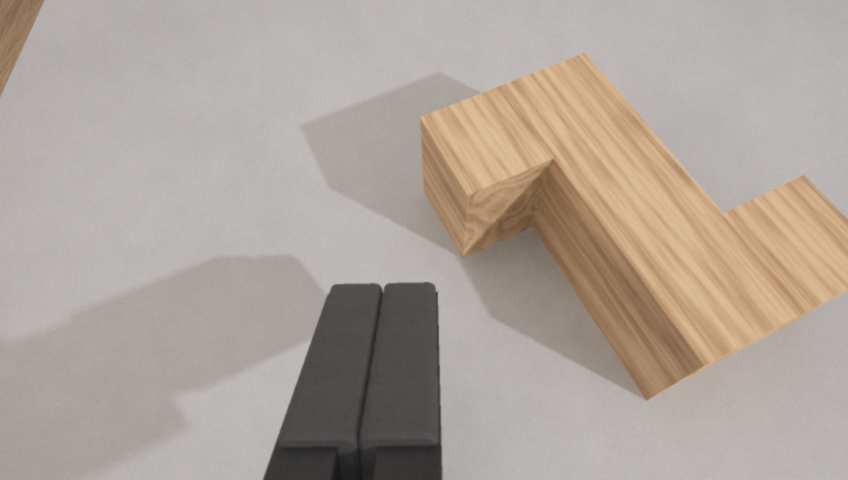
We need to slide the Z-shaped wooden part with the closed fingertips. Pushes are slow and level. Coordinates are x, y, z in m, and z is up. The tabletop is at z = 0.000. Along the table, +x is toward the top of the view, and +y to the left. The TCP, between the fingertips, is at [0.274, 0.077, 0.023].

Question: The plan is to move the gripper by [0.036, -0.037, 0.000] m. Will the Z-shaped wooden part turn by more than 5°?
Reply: Yes.
